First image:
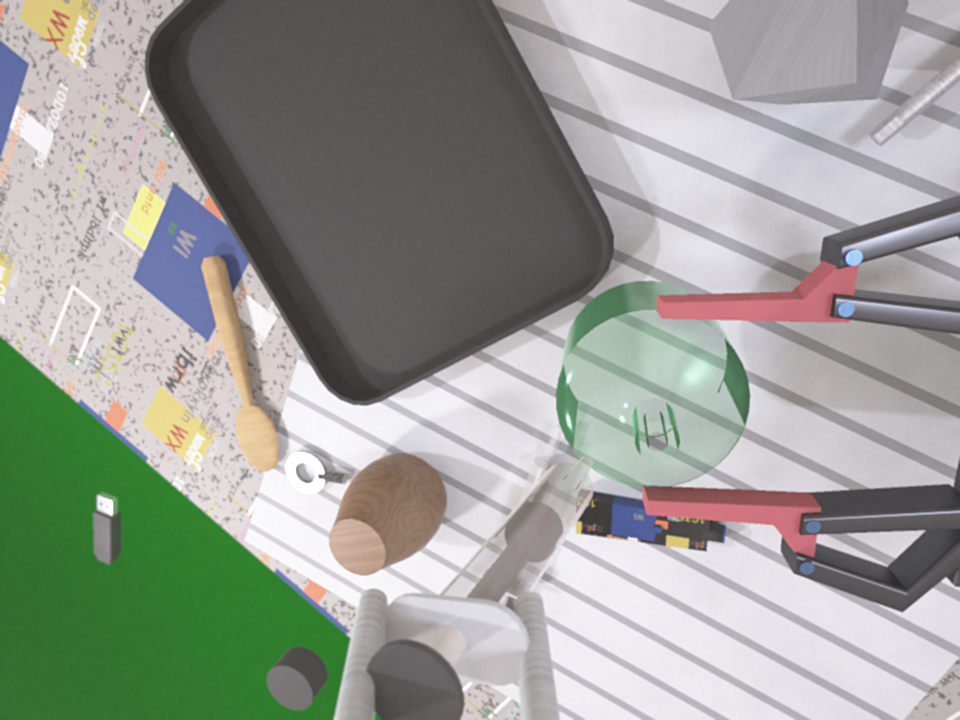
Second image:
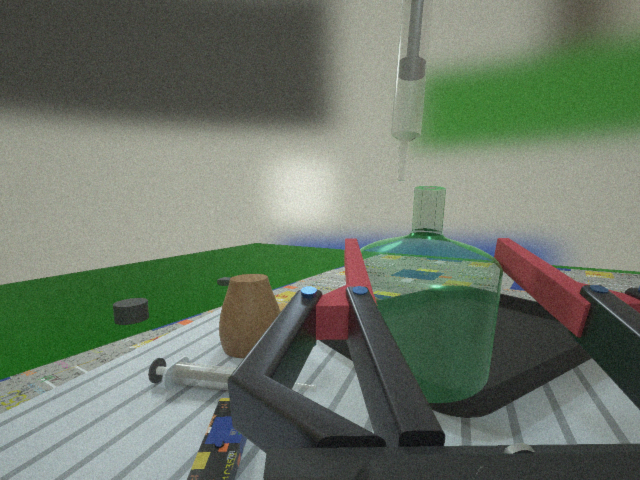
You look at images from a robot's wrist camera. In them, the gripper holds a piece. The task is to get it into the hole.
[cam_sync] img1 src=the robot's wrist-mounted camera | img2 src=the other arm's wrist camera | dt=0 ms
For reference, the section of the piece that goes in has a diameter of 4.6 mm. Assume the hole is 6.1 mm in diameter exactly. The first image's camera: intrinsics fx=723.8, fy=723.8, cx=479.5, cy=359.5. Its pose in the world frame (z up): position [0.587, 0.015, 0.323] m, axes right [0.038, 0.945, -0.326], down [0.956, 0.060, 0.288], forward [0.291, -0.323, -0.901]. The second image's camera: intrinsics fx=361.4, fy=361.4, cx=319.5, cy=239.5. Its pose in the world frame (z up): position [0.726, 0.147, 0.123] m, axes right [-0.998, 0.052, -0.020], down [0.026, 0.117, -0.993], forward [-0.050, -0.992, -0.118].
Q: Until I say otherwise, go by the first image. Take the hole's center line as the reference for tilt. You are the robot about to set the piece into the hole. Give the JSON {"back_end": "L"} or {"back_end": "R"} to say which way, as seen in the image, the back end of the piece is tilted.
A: {"back_end": "L"}
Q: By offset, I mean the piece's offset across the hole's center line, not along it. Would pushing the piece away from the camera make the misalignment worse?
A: Yes
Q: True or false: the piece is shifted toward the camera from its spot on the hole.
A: False
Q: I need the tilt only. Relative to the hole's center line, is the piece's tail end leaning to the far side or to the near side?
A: near side
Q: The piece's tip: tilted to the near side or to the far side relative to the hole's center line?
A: far side
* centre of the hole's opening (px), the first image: [657, 441]
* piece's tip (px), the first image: [587, 461]
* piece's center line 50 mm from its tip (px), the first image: [535, 530]
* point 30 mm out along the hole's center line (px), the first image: [665, 490]
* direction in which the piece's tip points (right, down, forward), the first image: [0.37, -0.19, 0.91]
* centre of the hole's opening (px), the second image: [430, 187]
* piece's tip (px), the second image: [401, 180]
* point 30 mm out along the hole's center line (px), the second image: [435, 111]
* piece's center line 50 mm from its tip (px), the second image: [411, 71]
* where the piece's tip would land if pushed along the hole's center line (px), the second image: [401, 181]
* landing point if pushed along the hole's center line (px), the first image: [587, 460]
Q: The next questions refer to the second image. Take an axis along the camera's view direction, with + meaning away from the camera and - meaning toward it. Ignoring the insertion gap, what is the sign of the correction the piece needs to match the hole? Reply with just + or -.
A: -
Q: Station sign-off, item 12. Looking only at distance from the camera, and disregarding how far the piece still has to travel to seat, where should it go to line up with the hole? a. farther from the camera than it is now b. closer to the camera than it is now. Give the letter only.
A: b
